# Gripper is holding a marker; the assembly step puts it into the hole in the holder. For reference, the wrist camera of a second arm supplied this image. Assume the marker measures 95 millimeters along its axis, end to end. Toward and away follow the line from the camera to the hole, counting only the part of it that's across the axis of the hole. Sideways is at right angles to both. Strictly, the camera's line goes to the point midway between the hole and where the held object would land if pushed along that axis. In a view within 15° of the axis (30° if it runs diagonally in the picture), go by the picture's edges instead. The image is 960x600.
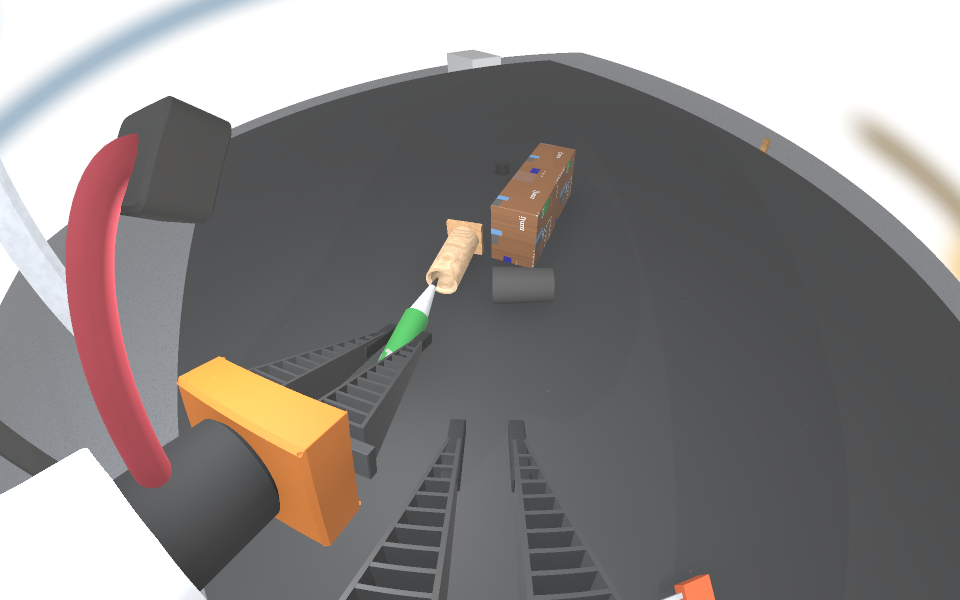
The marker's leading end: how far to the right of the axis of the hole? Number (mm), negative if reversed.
-4.1
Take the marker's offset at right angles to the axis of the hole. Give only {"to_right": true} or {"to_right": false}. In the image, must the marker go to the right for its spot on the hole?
{"to_right": true}
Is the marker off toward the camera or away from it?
toward
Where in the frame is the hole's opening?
(441, 282)
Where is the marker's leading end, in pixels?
(437, 278)
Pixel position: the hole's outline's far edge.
(437, 288)
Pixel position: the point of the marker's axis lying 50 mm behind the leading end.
(410, 327)
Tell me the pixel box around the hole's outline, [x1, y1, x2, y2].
[429, 273, 452, 290]
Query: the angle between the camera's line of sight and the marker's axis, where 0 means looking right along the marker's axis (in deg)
50°
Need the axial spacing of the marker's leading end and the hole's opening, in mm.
1.2 mm
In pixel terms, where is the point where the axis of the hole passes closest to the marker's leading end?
(440, 283)
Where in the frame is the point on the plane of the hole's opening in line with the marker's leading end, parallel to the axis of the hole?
(438, 277)
